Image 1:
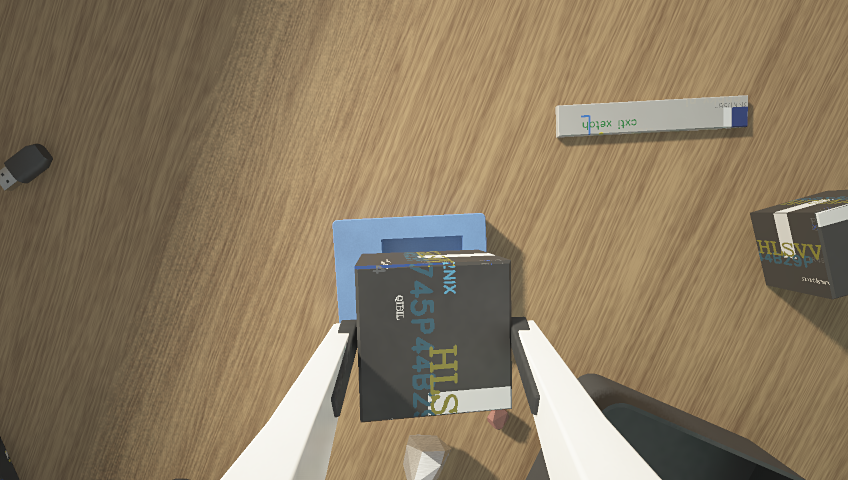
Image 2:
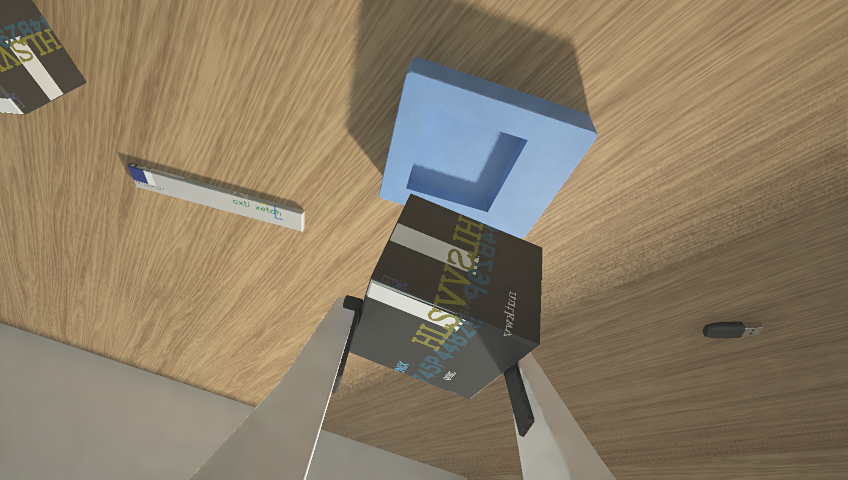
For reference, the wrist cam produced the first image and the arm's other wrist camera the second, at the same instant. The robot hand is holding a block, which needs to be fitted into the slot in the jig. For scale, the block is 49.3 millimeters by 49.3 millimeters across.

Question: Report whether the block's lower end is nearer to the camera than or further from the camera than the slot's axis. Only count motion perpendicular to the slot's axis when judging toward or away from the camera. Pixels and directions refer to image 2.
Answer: Nearer
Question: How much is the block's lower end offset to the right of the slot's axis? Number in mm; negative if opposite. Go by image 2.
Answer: -0.4
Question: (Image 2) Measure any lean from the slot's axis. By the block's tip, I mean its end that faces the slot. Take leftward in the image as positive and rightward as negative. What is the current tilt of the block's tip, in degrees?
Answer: -8°
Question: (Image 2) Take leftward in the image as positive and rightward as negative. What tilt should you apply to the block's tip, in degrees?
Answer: 8°
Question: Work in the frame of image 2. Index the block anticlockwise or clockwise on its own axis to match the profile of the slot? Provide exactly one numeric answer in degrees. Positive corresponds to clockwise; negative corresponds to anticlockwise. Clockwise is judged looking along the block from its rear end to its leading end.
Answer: -1
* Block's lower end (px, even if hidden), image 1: x=422, y=308
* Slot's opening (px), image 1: x=423, y=277
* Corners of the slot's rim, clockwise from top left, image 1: x=381, y=239, x=462, y=235, x=466, y=315, x=385, y=319
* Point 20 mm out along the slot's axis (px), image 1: x=423, y=284
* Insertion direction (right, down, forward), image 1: [0.02, -0.08, 1.00]
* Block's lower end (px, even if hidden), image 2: x=453, y=260
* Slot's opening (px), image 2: x=461, y=166
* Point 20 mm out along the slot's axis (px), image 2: x=459, y=189
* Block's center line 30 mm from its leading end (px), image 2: x=435, y=324
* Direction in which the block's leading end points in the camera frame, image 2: [0.26, -0.68, 0.69]
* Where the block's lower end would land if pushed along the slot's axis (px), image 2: x=461, y=164
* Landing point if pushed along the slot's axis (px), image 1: x=425, y=279
